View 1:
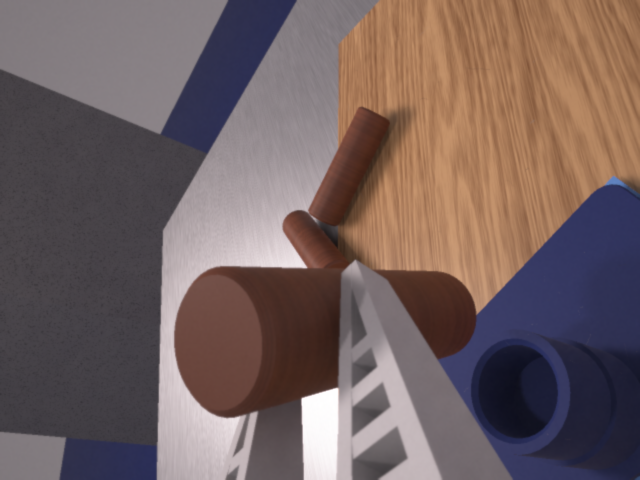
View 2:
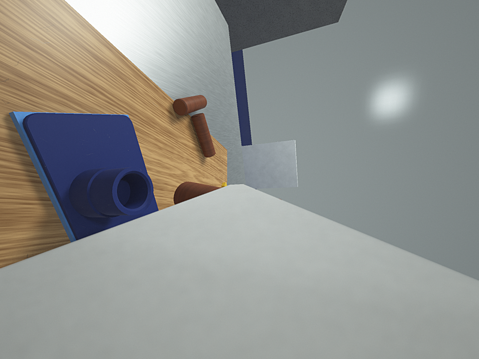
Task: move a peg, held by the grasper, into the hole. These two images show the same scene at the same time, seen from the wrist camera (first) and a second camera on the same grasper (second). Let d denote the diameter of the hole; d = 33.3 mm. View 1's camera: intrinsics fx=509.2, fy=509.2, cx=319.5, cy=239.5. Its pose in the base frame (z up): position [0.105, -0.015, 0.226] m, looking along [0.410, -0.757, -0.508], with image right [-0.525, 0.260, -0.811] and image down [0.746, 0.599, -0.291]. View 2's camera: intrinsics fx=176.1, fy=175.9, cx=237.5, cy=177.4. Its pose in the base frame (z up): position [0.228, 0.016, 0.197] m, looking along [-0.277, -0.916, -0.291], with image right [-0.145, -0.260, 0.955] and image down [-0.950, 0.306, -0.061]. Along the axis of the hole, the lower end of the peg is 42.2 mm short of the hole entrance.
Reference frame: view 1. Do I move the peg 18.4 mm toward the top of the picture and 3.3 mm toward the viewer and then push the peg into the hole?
Not yet. That move goes the wrong way. Tilt the peg's tail end 12° toward the top of the picture and 20° away from the viewer, pivoting on its tip. Shift the peg 18.4 mm toward the bottom of the picture and 3.3 mm toward the viewer. Then push it straight in.
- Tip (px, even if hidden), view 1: [437, 313]
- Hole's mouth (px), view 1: [511, 389]
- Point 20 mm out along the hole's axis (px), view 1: [476, 381]
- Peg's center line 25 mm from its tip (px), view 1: [399, 318]
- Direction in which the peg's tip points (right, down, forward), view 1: [0.62, 0.06, 0.78]
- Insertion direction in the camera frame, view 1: [0.81, 0.29, 0.51]
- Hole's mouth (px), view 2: [135, 190]
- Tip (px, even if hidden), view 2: [186, 196]
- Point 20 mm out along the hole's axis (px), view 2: [153, 189]
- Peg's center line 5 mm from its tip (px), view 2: [189, 197]
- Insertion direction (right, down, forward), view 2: [-0.95, 0.06, 0.29]
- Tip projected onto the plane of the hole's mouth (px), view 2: [150, 197]
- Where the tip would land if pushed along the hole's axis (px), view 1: [514, 338]
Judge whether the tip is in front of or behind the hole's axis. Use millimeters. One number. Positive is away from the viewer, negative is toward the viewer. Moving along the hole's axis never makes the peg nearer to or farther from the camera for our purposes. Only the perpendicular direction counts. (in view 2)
17.4
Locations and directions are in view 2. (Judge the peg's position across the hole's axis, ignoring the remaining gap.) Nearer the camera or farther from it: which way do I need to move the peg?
Nearer the camera.
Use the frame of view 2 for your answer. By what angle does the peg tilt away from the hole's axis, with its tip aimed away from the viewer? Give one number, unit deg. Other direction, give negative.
21
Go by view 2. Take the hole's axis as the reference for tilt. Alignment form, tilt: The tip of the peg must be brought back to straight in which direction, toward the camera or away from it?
The tip must be brought back 21° toward the camera.
